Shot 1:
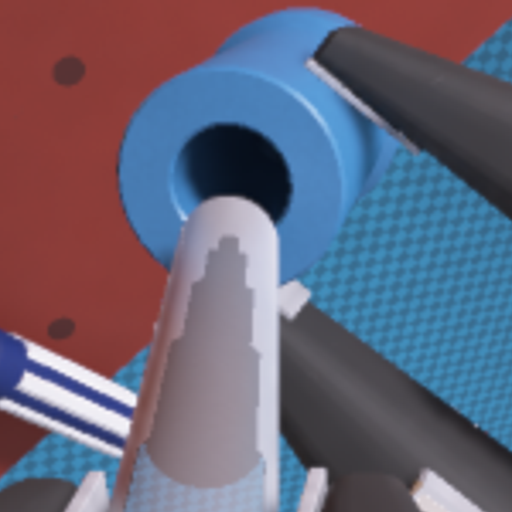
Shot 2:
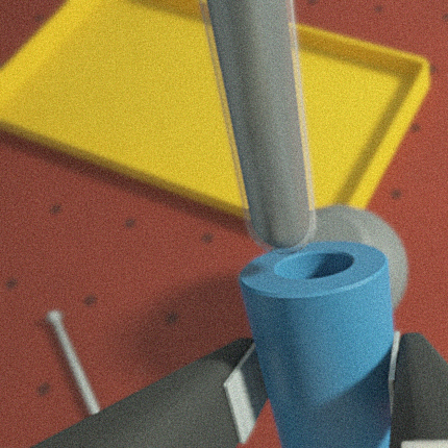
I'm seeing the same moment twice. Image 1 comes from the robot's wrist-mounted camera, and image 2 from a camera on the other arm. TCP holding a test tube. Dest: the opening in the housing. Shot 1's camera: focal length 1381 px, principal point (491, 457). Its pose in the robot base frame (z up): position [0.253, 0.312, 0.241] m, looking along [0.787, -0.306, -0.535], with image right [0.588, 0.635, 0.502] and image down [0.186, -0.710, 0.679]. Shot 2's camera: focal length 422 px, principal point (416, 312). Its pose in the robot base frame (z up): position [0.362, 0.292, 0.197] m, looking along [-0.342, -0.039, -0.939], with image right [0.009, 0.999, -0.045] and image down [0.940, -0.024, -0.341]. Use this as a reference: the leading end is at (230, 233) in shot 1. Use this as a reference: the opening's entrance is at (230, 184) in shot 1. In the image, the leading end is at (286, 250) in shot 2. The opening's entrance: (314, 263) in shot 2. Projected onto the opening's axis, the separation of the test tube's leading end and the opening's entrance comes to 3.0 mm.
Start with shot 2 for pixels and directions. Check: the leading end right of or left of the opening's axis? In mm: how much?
left, 3.6 mm
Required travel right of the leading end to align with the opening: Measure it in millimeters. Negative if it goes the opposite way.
3.6
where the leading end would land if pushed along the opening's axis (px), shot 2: (290, 271)
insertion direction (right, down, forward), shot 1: [0.02, -0.38, 0.93]
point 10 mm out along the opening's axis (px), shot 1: (207, 207)
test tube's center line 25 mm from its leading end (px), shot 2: (251, 30)
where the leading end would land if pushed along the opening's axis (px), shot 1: (236, 226)
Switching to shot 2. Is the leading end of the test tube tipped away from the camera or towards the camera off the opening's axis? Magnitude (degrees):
away, 9°
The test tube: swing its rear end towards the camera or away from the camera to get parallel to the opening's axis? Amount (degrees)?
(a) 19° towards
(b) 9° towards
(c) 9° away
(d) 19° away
c
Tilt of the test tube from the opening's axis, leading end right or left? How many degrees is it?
left, 2°
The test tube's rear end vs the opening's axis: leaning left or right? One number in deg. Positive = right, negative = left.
2
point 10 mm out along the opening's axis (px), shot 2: (303, 193)
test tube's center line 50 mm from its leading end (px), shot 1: (203, 445)
